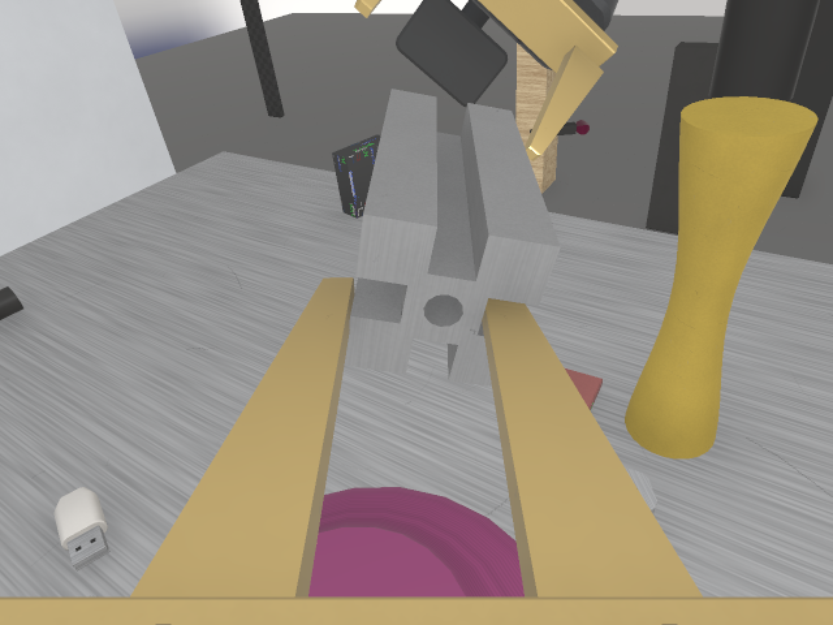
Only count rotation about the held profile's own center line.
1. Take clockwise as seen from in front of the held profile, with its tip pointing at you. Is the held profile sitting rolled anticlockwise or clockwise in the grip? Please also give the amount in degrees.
anticlockwise, 10°
